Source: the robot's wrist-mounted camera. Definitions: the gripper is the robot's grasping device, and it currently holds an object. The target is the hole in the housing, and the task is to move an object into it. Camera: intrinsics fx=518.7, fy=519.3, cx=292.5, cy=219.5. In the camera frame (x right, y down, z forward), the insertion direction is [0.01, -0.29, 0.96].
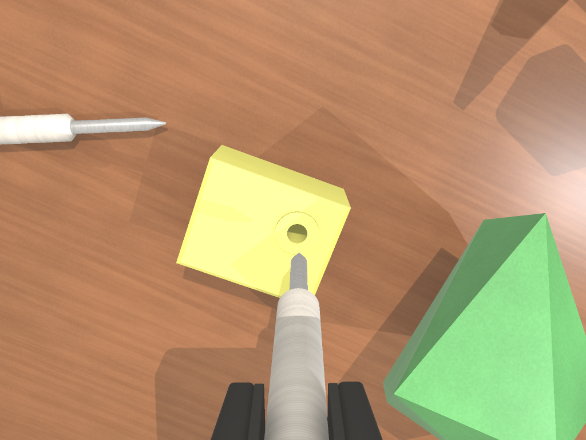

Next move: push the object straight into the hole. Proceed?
Yes. It's lined up and straight, so slide it straight in.
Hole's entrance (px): (297,233)
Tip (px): (299,253)
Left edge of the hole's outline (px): (286,233)
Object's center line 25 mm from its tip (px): (298,286)
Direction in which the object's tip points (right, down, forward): [0.02, -0.29, 0.96]
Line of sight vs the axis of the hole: 18 degrees
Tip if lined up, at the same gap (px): (297,252)
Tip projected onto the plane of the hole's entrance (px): (298,234)
